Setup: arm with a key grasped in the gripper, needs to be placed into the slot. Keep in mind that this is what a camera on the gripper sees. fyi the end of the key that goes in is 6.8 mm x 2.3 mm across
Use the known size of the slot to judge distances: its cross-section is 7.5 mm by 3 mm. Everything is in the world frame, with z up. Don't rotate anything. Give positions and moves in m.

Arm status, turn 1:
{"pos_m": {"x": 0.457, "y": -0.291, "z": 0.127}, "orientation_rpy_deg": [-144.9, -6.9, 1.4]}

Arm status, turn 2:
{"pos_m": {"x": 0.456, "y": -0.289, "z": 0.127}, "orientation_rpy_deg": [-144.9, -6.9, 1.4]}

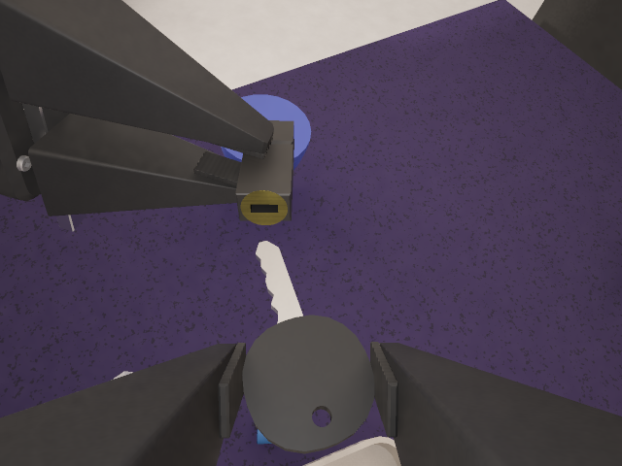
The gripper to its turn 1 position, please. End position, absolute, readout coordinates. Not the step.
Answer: {"x": 0.457, "y": -0.291, "z": 0.127}
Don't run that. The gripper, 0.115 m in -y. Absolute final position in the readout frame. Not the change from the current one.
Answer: {"x": 0.456, "y": -0.404, "z": 0.127}
